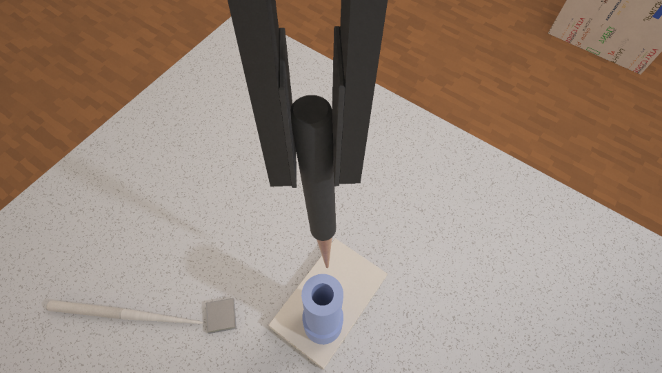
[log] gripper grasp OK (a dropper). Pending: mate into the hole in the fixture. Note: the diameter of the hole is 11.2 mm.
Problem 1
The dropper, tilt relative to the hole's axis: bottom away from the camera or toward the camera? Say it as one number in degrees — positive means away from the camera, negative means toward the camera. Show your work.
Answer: If it were straight, the dropper would be seen about 18° from end-on
It's seen about 17° from end-on
Its top leans 18 - 17 = 1° toward the camera, so its bottom points away from the camera
Answer: +1
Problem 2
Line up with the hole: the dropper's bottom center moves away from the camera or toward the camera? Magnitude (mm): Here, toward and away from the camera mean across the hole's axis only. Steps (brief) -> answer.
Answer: Bottom at (327, 266), hole at (322, 294)
Gap along the axis ≈ 0.2 mm
Pushed straight in, it lands at (327, 266)
Its miss has a component of 27.6 px away from the camera
Scale that way ≈ 1.95 px/mm
Offset = 27.6 / 1.95 = 14.2 mm
Answer: toward, 14.2 mm
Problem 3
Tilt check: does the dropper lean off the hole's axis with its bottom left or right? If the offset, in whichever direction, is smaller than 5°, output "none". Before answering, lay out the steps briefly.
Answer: Bottom at (327, 266)
50 mm back along its center line: (323, 231)
If it were straight, that would be at (327, 228)
The difference has a component of 4.4 px left
At about 2.43 px/mm, that's 4.4 / 2.43 = 1.8 mm
Its top leans asin(1.8 / 50) = 2° that way, so its bottom points right
Answer: none
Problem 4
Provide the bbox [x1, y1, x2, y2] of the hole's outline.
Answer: [311, 283, 333, 305]
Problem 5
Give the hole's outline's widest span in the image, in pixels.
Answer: 23 px
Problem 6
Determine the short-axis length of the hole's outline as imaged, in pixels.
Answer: 22 px
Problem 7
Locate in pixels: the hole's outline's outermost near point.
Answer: (322, 305)
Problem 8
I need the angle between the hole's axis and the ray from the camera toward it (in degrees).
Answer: 15°
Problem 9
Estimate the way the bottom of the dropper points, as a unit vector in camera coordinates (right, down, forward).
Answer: [0.02, 0.45, 0.89]
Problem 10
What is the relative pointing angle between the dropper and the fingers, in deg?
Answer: 2°
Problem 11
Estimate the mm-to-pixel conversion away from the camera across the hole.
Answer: 2.0
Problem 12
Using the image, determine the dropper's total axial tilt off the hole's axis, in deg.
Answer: 2°
